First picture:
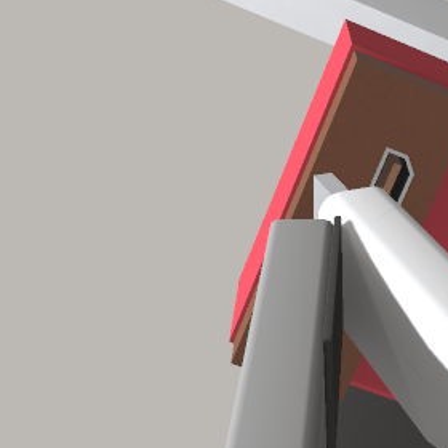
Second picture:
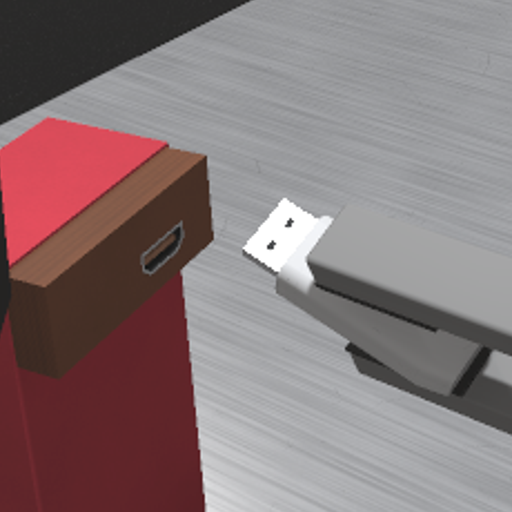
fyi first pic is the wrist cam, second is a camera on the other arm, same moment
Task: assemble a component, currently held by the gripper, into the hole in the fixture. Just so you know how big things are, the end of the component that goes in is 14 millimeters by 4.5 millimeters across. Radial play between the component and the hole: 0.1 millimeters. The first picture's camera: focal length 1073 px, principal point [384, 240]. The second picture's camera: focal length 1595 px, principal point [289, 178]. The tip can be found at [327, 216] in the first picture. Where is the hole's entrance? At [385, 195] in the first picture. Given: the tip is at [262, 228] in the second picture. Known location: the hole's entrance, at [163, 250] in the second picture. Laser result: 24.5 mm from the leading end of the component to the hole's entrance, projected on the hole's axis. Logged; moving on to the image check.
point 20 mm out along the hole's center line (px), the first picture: [394, 234]
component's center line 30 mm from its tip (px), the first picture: [419, 322]
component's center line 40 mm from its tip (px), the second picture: [432, 338]
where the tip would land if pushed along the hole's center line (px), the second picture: [158, 204]
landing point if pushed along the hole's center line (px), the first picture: [324, 171]

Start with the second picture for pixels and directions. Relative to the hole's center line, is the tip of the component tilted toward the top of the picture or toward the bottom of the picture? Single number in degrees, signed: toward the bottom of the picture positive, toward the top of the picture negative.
-19

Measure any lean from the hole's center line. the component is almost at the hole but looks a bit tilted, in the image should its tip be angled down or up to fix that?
its tip should be angled down.

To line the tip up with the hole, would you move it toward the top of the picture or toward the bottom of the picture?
down

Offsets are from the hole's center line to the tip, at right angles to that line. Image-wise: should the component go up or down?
Down

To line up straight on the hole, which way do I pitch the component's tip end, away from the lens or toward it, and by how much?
Away from the lens, 13°

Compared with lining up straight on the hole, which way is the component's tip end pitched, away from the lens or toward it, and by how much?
Toward the lens, 13°

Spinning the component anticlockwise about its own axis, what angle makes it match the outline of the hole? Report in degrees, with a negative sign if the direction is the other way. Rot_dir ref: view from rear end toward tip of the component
-23

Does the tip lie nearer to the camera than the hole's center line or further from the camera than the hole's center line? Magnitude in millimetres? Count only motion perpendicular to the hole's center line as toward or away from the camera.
nearer, 6.2 mm

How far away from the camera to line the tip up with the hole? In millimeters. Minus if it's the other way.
6.2

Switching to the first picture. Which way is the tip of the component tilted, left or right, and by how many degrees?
Left, 19 degrees

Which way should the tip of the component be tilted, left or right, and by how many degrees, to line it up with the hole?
Right, 19 degrees

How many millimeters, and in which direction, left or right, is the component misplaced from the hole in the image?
9.3 mm, left
